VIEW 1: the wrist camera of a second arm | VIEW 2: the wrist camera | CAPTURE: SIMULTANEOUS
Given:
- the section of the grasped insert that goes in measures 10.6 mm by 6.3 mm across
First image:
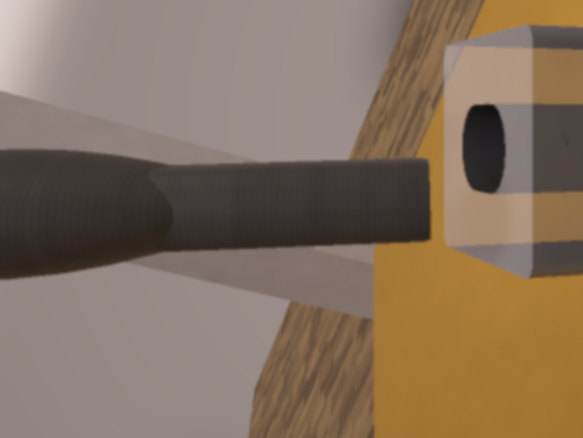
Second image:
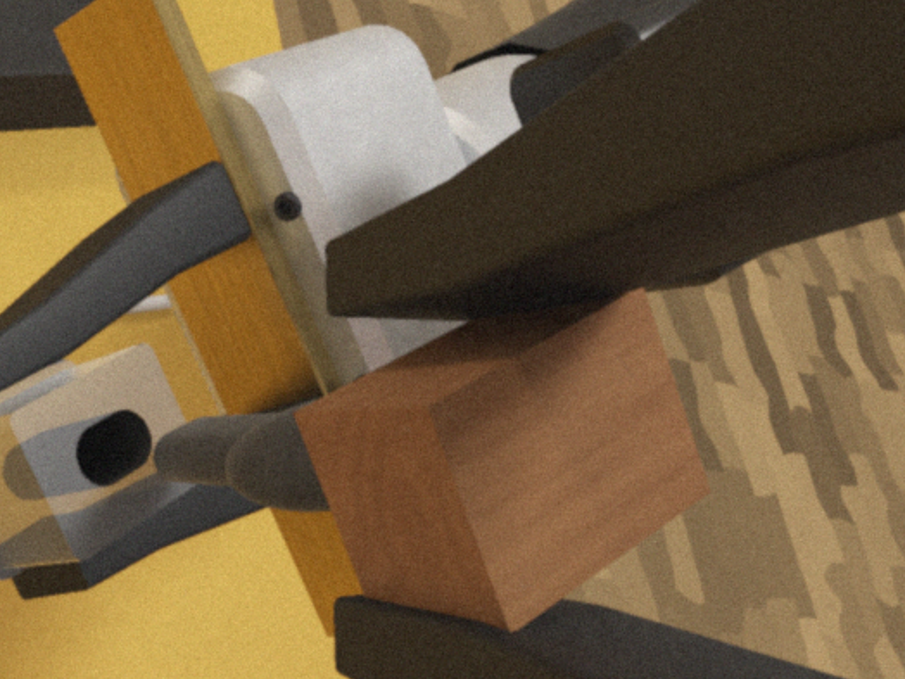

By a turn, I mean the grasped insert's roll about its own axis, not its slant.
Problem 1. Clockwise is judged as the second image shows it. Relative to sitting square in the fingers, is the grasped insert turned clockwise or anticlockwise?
Anticlockwise
